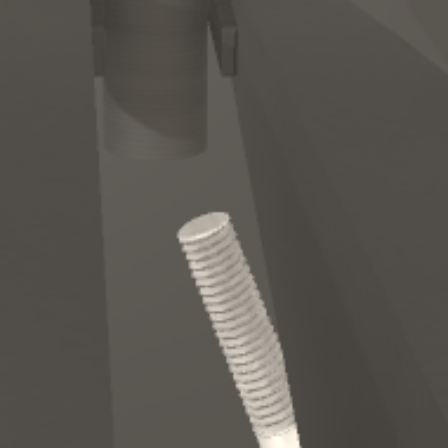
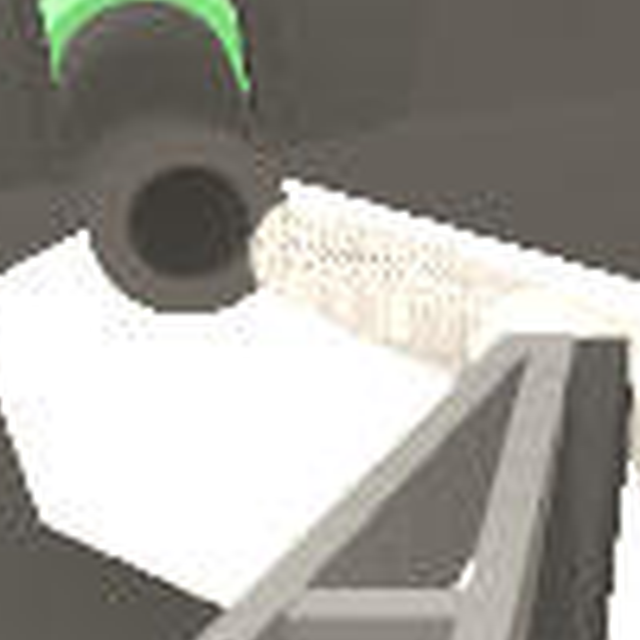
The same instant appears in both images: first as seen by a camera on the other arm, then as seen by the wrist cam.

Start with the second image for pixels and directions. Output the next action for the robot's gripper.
Tilt the held fastener's back end 22° left, pivoting on its tip. Shift the held fastener 5.0 mm left. Then slide it straight in.
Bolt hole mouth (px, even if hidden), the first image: (154,143)
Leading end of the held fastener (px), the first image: (202,224)
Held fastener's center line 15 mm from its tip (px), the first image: (255,358)
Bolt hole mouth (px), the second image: (189,223)
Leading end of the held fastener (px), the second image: (299,249)
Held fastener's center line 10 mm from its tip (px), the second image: (396,290)
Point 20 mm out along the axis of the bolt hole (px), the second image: (232,357)
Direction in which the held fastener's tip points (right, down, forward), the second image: [-0.62, -0.26, 0.75]
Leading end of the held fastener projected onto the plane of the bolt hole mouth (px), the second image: (278,198)
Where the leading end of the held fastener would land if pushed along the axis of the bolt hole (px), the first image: (202,145)

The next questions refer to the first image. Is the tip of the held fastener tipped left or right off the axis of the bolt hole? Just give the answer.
Left
